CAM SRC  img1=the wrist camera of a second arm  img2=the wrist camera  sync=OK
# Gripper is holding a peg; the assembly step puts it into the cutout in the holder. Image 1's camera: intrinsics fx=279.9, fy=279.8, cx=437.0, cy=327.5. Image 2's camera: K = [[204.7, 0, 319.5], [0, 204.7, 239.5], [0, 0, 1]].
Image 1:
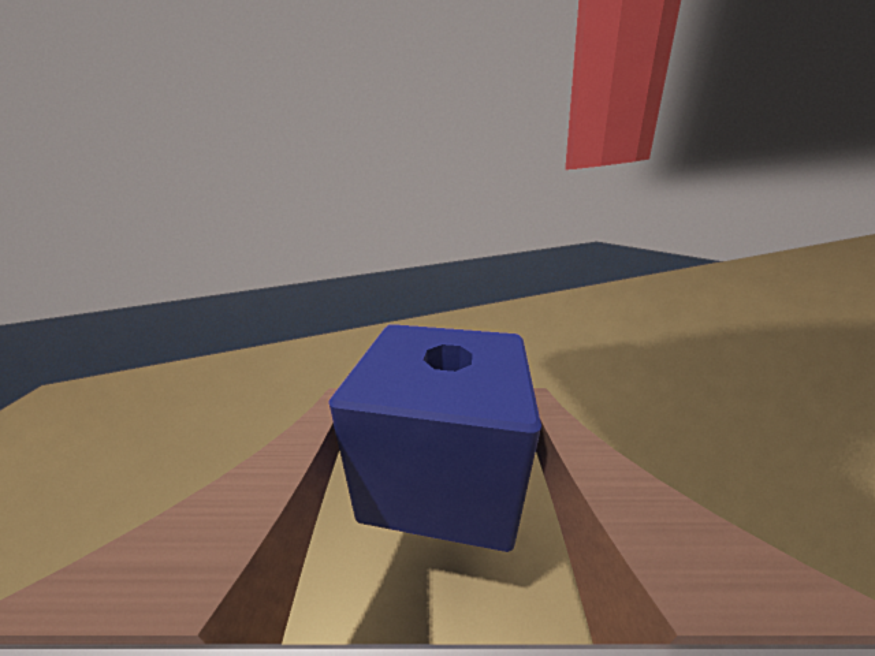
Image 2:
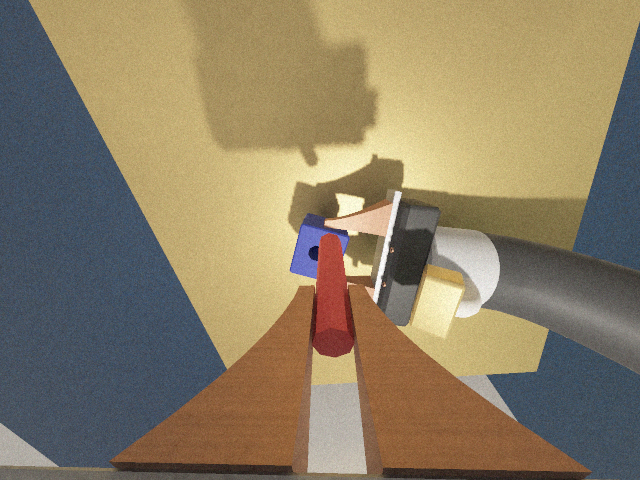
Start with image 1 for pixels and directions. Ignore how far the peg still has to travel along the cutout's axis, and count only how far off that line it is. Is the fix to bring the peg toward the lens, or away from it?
Away from the lens, 1.4 mm.
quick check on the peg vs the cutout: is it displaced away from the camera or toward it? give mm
toward the camera, 1.4 mm
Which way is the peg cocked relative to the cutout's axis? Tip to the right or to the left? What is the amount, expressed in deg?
right, 6.2°
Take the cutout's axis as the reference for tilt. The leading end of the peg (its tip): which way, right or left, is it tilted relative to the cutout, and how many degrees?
Right, 6.2°
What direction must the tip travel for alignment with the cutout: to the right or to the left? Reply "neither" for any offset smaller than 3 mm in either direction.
left
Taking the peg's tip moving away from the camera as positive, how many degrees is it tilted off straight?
3.2°
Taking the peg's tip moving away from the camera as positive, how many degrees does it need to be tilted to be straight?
-3.2°
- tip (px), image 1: (604, 165)
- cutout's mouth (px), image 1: (448, 356)
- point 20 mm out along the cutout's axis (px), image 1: (449, 294)
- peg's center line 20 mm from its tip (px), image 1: (623, 24)
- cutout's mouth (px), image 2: (316, 253)
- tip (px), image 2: (329, 242)
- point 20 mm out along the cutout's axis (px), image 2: (314, 262)
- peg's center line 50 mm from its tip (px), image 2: (331, 294)
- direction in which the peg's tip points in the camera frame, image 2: [0.03, -0.44, 0.90]
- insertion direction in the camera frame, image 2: [0.04, -0.32, 0.95]
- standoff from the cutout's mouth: 50.2 mm
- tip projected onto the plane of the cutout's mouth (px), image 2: (329, 223)
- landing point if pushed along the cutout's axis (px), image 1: (556, 374)
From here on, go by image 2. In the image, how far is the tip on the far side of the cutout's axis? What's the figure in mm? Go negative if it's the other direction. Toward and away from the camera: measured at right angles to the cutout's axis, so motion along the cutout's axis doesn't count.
-29.5
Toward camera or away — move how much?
29.5 mm away from the camera.
